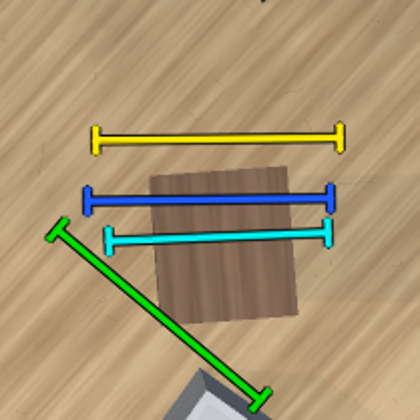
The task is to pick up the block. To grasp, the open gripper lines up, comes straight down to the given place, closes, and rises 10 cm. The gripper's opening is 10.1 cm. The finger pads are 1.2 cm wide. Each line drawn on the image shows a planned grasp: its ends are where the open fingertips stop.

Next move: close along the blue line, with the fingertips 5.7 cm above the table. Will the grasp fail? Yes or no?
No
